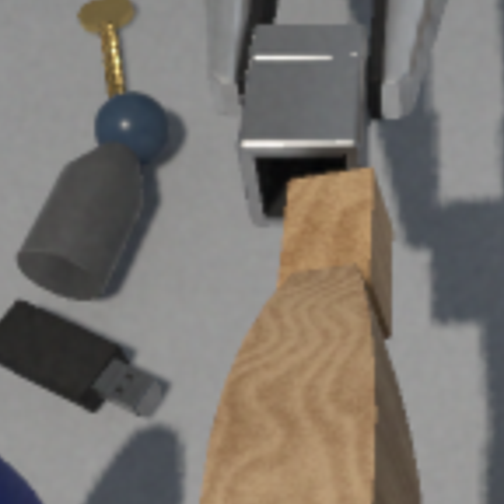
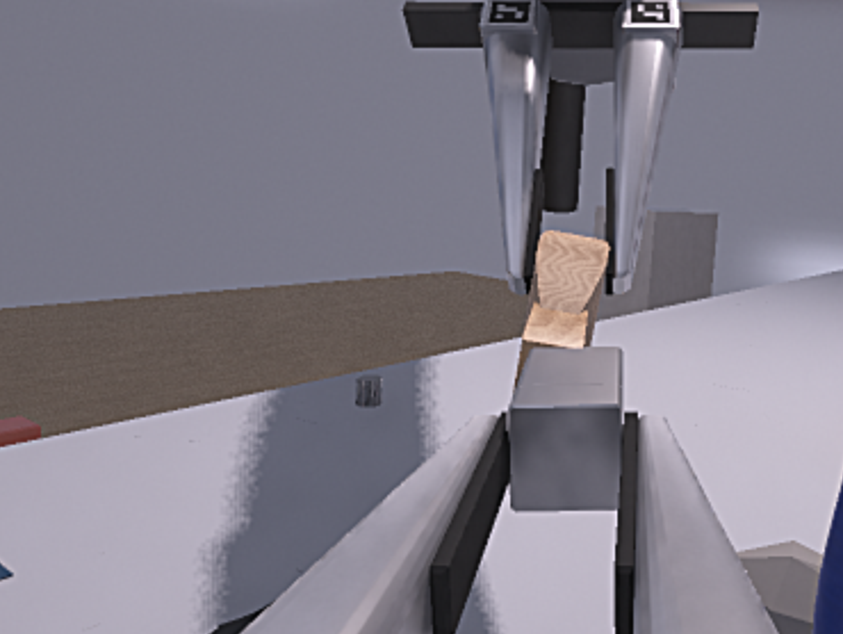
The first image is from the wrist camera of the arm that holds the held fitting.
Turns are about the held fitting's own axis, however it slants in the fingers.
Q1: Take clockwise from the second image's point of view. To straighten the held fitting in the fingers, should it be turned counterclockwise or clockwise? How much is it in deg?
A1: counterclockwise, 11.2°
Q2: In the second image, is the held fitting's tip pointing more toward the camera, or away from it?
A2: toward
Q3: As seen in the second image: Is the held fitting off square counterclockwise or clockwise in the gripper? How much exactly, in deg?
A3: clockwise, 11.2°
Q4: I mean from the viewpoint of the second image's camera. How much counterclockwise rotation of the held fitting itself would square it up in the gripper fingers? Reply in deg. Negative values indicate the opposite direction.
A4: 11.2
